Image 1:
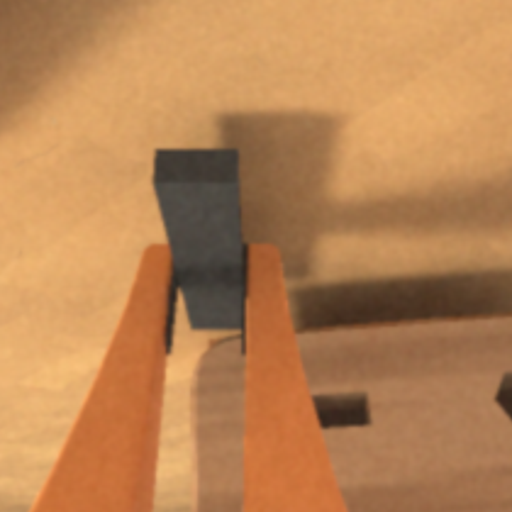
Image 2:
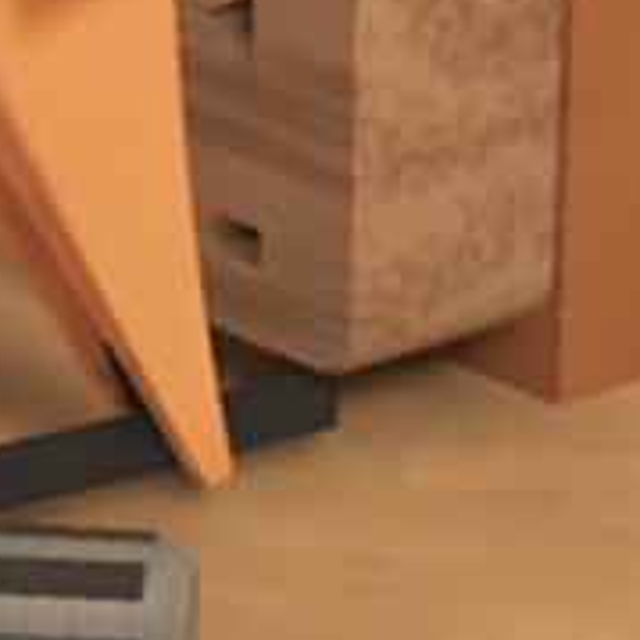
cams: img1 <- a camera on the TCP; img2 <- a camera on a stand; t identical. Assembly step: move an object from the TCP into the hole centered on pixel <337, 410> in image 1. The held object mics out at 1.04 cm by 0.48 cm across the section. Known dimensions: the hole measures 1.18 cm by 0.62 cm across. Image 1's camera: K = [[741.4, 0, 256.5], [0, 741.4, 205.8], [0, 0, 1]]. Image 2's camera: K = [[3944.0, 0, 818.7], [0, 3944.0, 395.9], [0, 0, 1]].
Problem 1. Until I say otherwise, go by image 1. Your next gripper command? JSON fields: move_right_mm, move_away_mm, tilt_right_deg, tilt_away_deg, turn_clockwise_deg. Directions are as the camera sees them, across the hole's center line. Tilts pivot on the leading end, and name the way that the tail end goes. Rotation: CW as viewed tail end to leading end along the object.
{"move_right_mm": 16.1, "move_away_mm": -23.3, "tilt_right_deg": -6, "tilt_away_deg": 2, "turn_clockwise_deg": -3}
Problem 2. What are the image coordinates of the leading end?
(218, 317)
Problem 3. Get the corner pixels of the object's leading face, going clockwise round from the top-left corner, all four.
(191, 306), (245, 306), (244, 329), (190, 329)
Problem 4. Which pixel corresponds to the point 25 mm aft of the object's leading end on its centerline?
(211, 269)
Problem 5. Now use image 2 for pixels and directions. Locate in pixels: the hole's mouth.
(235, 239)
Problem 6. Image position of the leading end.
(317, 400)
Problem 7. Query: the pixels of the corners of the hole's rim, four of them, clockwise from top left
(210, 209), (261, 230), (261, 270), (210, 249)
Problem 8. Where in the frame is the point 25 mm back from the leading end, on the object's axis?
(173, 435)
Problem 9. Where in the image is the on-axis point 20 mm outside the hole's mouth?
(128, 268)
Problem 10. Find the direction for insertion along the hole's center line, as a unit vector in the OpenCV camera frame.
[0.67, -0.23, 0.70]
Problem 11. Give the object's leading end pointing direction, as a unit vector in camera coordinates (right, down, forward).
[0.75, -0.20, 0.64]
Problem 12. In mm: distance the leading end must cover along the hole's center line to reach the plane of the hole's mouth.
2.0 mm
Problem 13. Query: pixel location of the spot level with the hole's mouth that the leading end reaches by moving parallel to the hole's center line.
(328, 397)
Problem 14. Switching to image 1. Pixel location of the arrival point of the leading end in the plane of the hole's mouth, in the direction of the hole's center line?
(219, 321)
